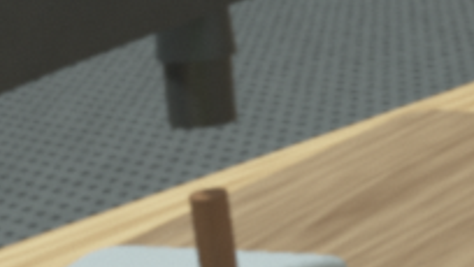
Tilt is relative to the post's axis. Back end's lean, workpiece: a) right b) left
a

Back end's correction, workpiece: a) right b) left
b

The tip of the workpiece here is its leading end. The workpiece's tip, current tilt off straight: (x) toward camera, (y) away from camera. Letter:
x

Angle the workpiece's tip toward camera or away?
away

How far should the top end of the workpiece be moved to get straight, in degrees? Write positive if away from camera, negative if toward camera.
-5°

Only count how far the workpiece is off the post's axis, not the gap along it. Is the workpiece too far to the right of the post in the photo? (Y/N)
Y

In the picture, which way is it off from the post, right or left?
right

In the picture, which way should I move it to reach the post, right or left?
left
